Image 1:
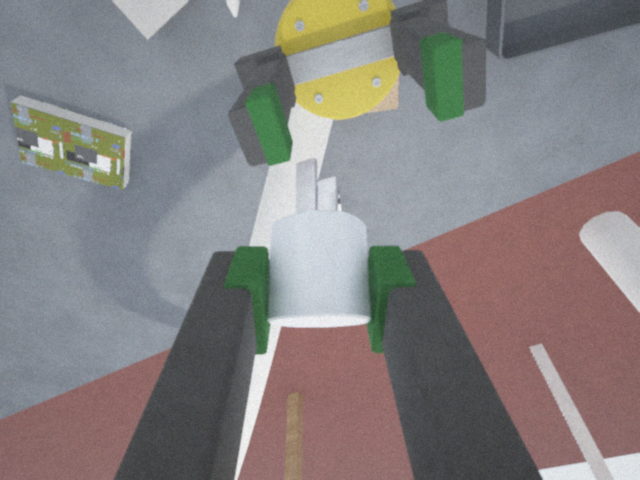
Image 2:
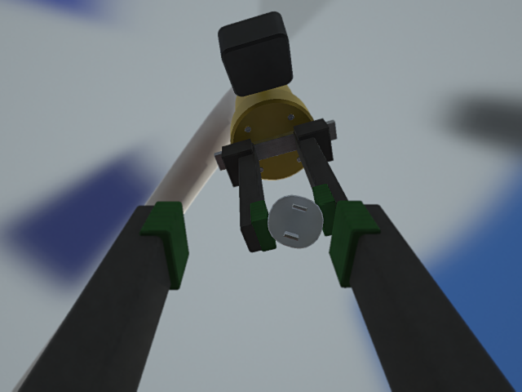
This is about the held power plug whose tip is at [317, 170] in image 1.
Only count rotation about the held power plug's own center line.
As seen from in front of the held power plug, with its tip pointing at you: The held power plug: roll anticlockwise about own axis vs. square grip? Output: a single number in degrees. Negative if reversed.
-31

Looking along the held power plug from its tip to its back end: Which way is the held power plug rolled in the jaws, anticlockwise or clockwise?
Clockwise
